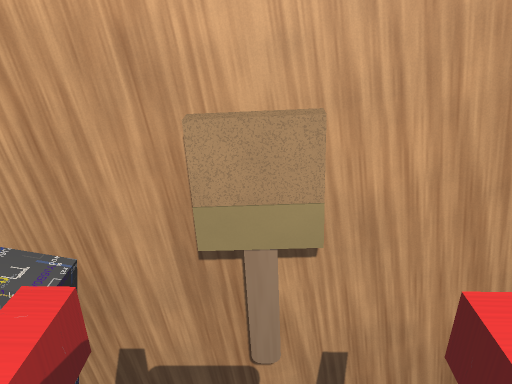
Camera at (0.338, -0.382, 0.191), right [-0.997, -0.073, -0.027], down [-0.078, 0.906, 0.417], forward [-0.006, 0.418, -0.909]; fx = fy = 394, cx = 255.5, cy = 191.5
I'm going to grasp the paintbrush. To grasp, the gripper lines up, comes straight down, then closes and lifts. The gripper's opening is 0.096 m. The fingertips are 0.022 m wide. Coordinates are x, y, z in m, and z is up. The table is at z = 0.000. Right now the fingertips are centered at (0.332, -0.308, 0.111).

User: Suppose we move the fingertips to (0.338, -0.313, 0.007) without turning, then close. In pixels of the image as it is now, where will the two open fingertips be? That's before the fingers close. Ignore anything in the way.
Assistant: (159, 162) and (352, 163)

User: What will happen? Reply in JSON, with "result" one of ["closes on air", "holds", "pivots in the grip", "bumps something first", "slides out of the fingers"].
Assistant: {"result": "holds"}

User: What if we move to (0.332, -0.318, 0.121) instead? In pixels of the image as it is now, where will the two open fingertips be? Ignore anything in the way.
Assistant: (61, 320) and (483, 327)

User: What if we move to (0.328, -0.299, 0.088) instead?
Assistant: (129, 292) and (425, 296)
